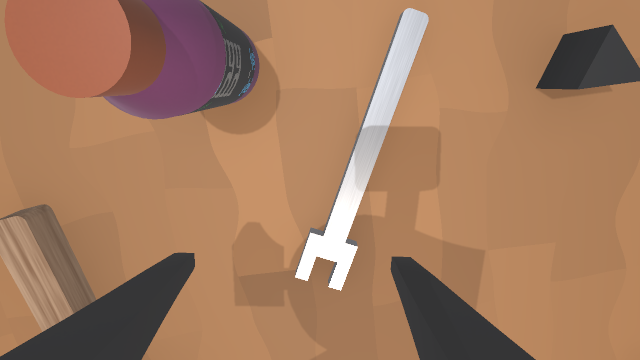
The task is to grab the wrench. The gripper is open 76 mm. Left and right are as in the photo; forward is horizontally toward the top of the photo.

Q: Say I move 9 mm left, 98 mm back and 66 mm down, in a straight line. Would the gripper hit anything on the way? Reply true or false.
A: false

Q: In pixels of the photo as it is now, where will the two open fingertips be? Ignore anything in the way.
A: (230, 348) and (348, 350)

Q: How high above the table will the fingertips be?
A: 21 mm

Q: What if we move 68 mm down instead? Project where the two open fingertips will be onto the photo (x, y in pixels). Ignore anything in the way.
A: (235, 202) and (367, 204)

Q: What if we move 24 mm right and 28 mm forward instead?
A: (253, 190) and (460, 194)
